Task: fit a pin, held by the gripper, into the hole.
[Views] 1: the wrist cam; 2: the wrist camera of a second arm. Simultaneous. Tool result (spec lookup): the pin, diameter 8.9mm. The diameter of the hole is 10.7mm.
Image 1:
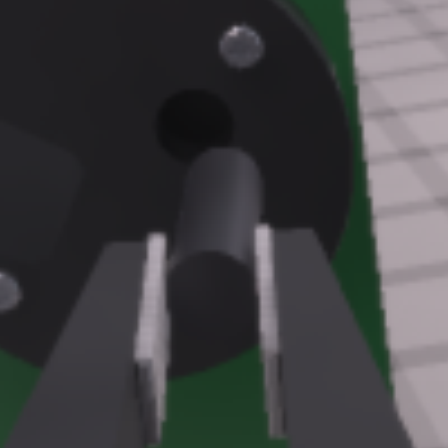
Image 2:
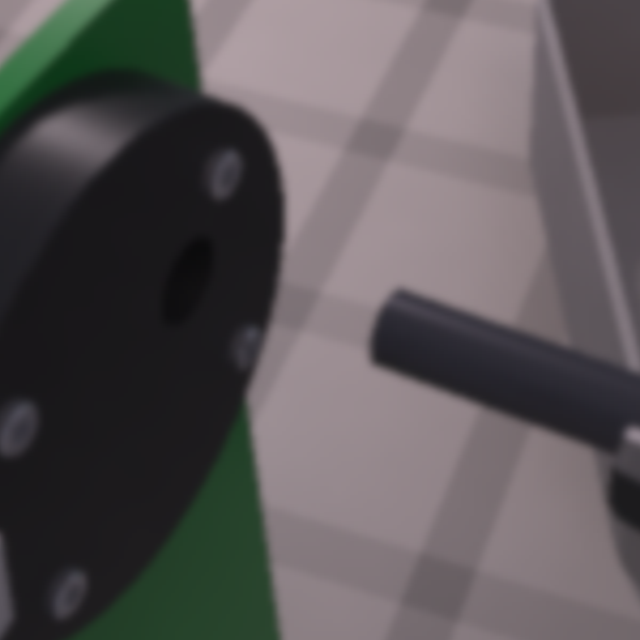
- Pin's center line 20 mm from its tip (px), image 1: [217, 238]
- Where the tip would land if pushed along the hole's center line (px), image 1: [223, 120]
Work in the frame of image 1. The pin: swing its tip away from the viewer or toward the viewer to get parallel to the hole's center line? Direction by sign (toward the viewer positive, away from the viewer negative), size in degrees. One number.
4
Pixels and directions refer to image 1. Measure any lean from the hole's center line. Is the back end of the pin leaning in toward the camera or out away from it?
toward
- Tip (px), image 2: [389, 327]
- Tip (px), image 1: [224, 183]
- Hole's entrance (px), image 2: [188, 281]
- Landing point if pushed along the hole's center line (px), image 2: [207, 255]
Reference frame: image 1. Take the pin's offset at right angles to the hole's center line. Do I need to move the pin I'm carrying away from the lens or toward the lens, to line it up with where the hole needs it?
I need to move it away from the lens.
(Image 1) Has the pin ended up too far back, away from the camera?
No
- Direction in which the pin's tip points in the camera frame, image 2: [-0.88, -0.28, 0.39]
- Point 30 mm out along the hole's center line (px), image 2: [428, 378]
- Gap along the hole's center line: 23.2 mm
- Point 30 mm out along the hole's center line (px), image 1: [190, 212]
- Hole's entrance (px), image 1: [194, 126]
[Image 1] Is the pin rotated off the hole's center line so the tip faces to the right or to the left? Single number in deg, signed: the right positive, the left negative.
2
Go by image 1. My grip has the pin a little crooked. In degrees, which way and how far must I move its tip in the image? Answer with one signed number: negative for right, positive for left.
2°
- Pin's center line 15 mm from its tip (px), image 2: [513, 372]
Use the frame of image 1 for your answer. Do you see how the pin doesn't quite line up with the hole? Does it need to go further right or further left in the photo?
It needs to go further left.
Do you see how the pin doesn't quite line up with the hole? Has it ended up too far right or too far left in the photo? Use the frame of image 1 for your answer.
It's ended up too far right.
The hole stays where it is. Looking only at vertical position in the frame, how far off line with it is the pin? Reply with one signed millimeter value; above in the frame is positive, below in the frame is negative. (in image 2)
+3.5 mm
